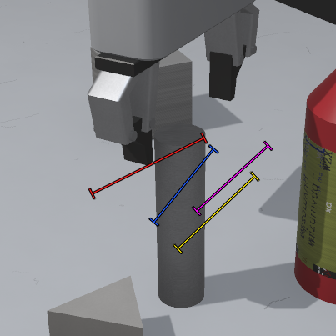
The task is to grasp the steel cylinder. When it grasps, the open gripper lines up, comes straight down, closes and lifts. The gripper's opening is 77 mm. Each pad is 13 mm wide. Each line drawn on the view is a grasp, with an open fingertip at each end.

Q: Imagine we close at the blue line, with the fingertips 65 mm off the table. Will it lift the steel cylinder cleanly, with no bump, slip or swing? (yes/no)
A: yes
